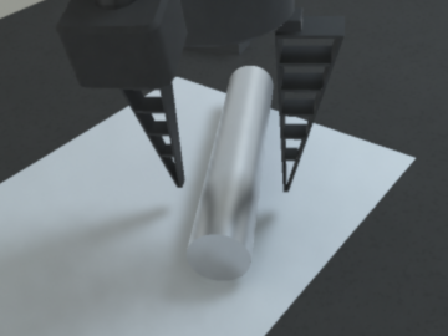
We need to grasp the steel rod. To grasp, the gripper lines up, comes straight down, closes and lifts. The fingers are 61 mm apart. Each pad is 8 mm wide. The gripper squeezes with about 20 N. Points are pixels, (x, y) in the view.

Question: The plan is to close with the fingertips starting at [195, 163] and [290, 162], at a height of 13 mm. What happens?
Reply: It's held firmly, and lifts cleanly.
